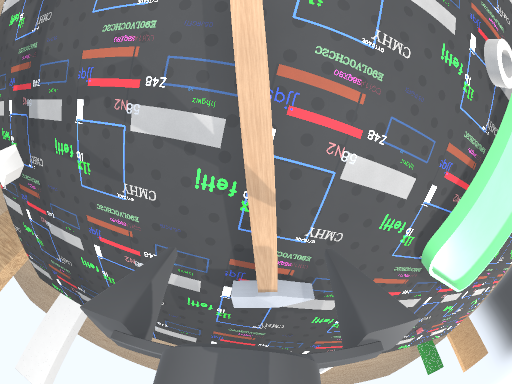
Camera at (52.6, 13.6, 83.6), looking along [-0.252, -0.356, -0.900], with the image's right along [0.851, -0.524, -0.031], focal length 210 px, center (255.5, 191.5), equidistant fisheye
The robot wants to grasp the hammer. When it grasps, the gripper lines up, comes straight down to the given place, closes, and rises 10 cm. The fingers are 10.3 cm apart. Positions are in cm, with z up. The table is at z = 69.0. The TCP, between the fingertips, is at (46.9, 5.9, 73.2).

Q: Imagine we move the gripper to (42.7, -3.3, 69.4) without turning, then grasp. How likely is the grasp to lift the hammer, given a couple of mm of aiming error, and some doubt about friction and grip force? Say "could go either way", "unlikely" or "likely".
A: unlikely
